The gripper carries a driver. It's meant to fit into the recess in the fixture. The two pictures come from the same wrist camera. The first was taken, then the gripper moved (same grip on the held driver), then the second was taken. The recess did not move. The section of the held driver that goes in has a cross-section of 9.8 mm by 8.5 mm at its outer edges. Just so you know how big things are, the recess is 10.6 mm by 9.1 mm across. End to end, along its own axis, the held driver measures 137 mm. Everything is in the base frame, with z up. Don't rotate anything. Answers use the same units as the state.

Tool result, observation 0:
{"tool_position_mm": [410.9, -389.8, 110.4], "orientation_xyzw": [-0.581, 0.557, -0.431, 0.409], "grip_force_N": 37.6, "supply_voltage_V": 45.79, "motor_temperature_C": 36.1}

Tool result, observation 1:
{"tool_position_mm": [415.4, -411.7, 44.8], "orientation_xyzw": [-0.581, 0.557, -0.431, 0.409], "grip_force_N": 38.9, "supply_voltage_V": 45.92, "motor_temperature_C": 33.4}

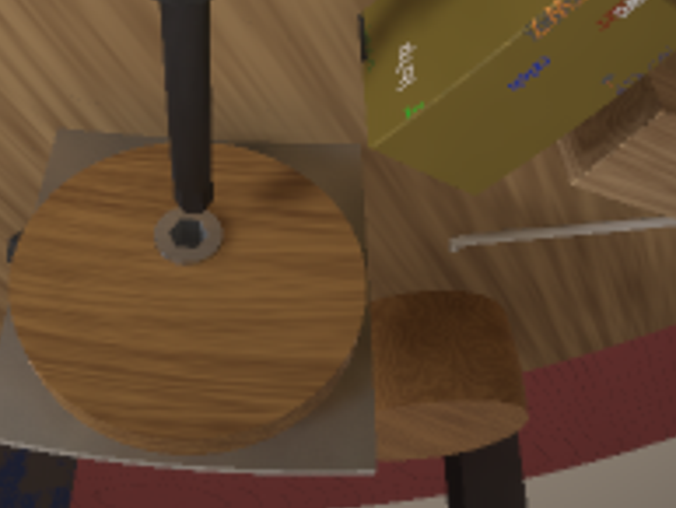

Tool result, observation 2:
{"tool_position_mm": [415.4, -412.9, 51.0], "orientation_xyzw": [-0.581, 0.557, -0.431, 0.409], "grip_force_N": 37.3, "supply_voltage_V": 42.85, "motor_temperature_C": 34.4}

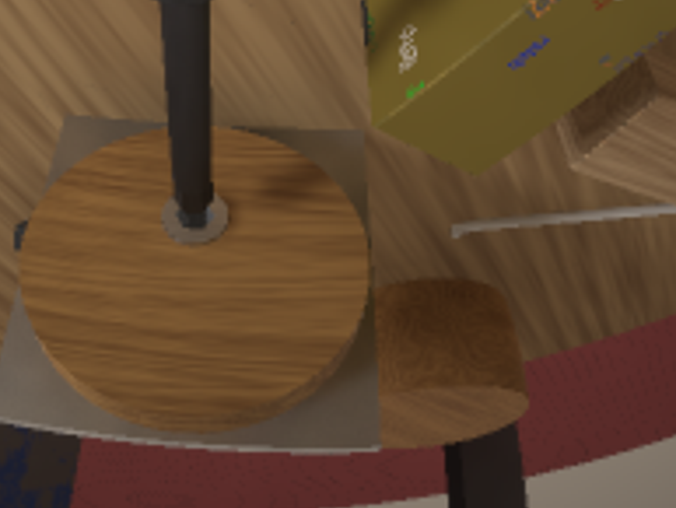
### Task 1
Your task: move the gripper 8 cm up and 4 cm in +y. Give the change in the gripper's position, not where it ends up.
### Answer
[0.0, 40.0, 80.0]
